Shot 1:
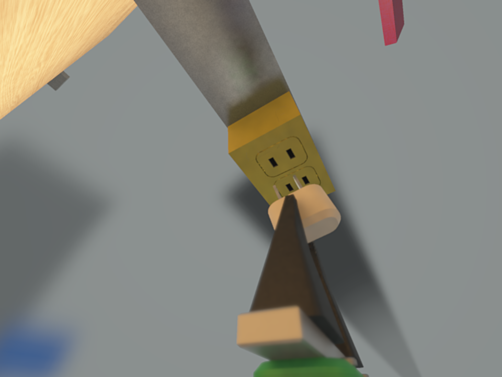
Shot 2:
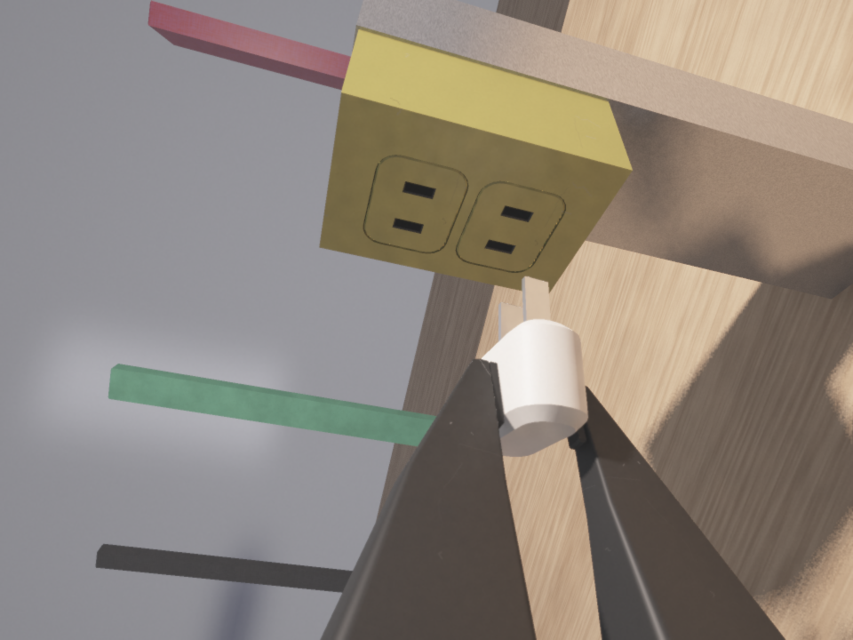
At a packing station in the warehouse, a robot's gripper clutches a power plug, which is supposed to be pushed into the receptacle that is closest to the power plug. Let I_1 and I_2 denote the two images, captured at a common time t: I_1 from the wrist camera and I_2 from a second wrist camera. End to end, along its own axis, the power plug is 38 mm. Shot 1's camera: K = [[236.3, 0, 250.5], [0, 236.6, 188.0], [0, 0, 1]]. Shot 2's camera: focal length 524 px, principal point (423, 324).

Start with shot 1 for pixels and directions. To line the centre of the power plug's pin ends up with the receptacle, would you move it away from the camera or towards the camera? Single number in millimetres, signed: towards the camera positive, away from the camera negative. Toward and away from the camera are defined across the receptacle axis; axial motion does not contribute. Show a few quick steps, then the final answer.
Shot 1: tip at (285, 183), receptacle at (281, 158)
Shot 2: tip at (522, 292), receptacle at (508, 231)
Let g be the gap along the axis, d the offset away from shot 1's camera, and s the offset to the right in shot 1
s ≈ -2.1 mm
In shot 1 it looks 14.7 mm out along the axis: 0.62 g + 0.78 d + 0.01 s = 14.7
In shot 2 it looks 15.7 mm out along the axis: 0.66 g - 0.47 d + 0.59 s = 15.7
Solving: g = 25.0 mm, d = -1.0 mm
Answer: -1.0
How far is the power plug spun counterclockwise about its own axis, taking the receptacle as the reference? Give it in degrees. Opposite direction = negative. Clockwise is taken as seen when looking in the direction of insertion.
-5
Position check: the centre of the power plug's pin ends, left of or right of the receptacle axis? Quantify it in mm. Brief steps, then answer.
Tip at (285, 183), receptacle at (281, 158)
Gap along the axis ≈ 25.0 mm
Pushed straight in, it lands at (278, 158)
Its miss has a component of 3.2 px left
Scale that way ≈ 1.54 px/mm
Offset = 3.2 / 1.54 = 2.1 mm
Answer: 2.1 mm left
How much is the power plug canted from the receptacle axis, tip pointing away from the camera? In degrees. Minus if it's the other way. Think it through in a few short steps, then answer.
Tip at (285, 183)
30 mm back along its center line: (304, 220)
If it were straight, that would be at (296, 225)
The difference has a component of 1.8 px towards the camera
At about 1.22 px/mm, that's 1.8 / 1.22 = 1.5 mm
Its back end leans asin(1.5 / 30) = 3° that way, so its tip points away from the camera
Answer: 3
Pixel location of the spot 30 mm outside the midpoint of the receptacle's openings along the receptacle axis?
(291, 189)
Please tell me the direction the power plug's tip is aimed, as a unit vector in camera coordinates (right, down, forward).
[-0.20, -0.61, 0.77]
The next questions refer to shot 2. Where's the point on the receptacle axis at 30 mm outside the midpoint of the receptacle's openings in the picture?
(515, 311)
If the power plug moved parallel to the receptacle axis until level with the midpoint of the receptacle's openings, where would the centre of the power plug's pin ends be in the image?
(515, 227)
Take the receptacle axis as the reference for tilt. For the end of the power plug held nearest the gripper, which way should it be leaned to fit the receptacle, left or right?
right
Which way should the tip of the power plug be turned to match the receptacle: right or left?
Left
